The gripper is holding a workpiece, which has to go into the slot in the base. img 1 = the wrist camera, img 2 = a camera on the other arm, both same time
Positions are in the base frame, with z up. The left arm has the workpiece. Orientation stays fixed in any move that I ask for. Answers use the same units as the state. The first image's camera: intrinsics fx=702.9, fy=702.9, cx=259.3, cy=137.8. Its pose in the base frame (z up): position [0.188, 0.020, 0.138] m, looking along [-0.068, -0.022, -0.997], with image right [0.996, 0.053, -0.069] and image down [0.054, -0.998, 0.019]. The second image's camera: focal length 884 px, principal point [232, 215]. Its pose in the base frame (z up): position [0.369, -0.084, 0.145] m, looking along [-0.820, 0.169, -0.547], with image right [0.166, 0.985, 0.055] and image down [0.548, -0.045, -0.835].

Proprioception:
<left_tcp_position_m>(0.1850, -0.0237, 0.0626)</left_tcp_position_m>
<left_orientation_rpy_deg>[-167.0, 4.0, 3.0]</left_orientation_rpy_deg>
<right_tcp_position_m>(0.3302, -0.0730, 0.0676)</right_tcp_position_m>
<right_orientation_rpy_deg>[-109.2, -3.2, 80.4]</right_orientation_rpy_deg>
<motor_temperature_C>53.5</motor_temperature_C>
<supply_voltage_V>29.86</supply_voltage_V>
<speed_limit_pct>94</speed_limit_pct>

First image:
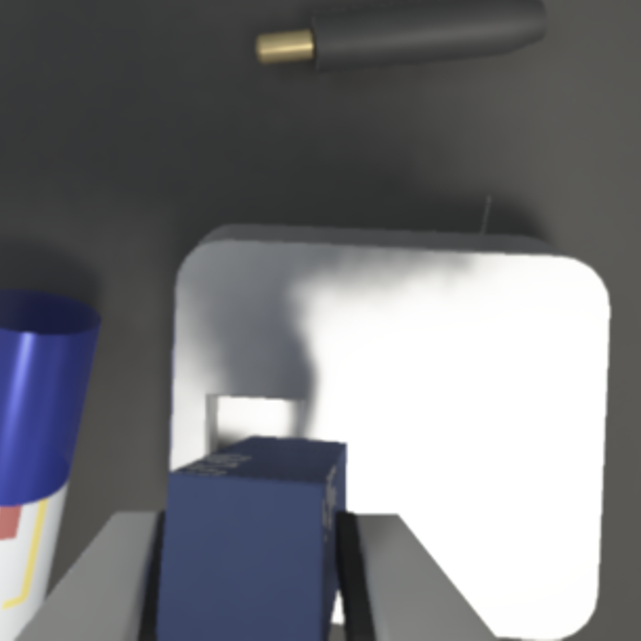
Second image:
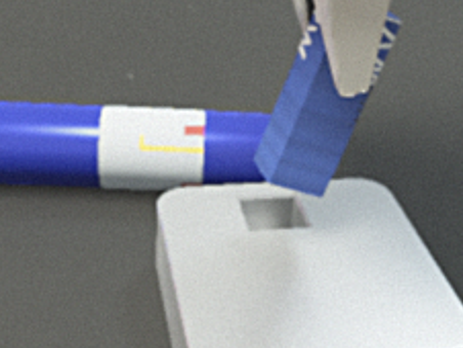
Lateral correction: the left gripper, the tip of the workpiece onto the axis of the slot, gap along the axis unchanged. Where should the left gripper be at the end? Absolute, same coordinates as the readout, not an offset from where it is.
(0.1771, -0.0243, 0.0626)

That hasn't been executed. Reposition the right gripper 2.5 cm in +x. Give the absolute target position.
(0.3552, -0.0730, 0.0676)
